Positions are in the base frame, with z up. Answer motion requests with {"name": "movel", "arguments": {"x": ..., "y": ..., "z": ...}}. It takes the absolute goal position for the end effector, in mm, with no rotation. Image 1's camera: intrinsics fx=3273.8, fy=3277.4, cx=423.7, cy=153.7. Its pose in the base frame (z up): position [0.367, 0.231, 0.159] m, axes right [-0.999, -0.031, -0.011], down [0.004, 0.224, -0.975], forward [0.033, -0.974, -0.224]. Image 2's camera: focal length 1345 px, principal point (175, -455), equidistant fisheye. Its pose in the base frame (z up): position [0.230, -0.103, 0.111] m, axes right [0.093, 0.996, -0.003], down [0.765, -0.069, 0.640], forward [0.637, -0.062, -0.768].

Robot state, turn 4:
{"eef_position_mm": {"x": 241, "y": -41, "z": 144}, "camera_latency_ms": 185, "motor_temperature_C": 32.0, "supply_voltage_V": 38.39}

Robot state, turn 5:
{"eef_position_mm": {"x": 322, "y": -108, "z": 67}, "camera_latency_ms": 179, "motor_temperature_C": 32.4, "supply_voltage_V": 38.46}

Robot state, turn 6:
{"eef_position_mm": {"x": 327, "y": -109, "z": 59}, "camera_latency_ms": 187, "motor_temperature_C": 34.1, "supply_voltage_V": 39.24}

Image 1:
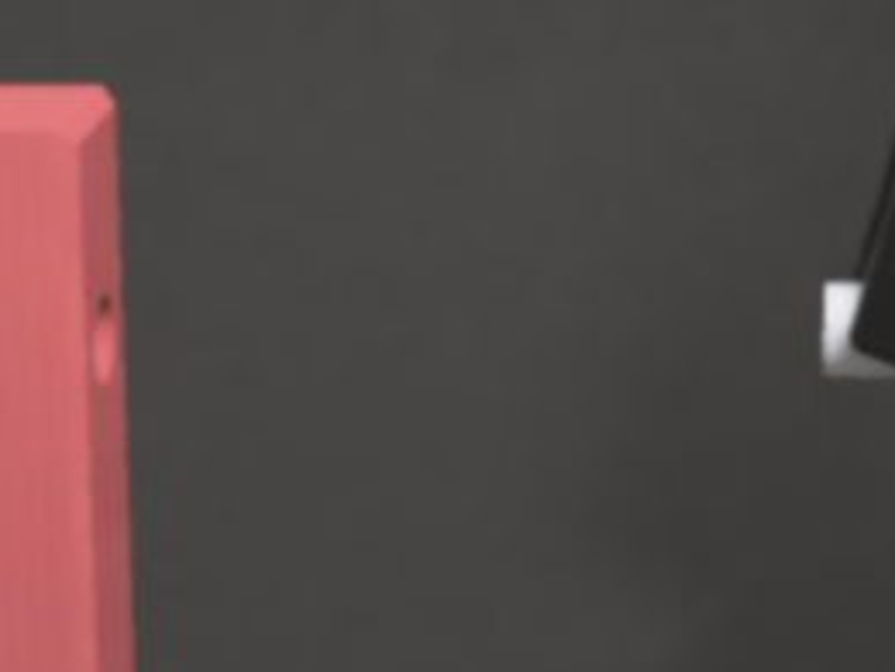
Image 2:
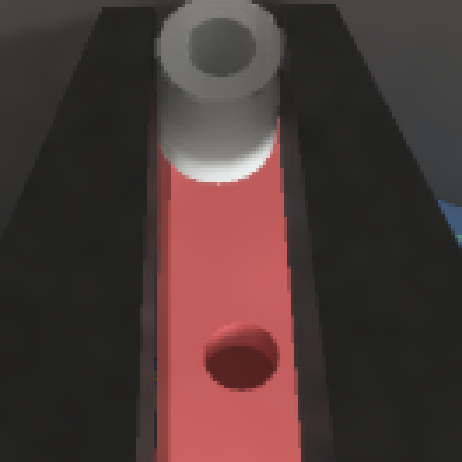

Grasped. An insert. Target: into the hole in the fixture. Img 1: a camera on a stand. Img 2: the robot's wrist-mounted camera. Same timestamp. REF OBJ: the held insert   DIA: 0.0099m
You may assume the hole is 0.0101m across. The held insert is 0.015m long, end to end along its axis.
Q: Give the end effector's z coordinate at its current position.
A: 59

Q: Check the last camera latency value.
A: 187 ms

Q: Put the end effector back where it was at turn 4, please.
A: {"name": "movel", "arguments": {"x": 241, "y": -41, "z": 144}}
